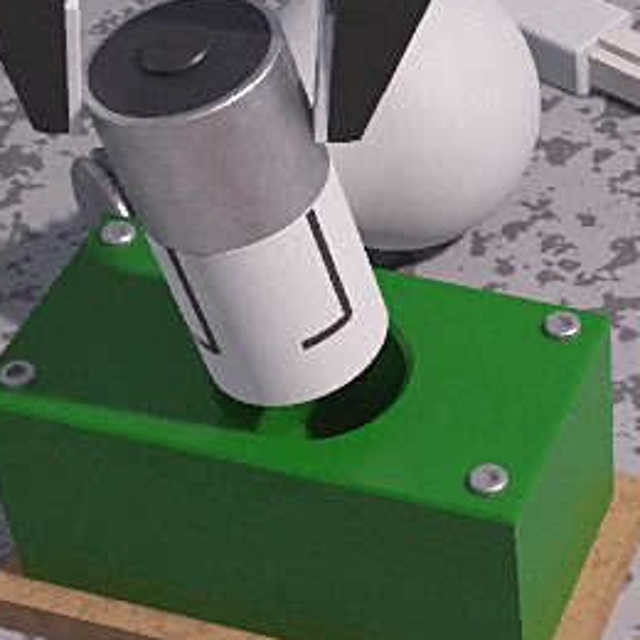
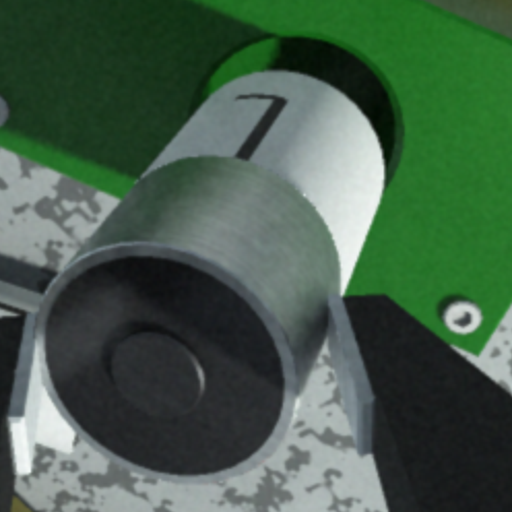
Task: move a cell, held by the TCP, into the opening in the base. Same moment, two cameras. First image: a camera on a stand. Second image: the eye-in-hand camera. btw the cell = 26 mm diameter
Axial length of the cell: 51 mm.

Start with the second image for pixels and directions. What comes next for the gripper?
Tilt the cell's rear end 10° to the right, pivoting on its tip. Move the cell 0.9 mm to the right and 1.7 mm nearer to the camera. Then push it straight in.
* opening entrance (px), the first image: (311, 367)
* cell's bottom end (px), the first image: (298, 339)
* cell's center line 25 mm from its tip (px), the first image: (242, 206)
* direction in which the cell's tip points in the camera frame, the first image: [0.17, 0.64, 0.75]
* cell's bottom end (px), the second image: (282, 166)
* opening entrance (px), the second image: (293, 135)
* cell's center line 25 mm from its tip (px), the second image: (231, 251)
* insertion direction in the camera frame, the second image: [0.17, -0.38, 0.91]
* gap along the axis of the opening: 7.2 mm
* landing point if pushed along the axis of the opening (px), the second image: (285, 145)
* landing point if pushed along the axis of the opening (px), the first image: (304, 376)

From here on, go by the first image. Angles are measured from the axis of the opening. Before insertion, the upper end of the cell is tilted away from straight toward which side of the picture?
Left
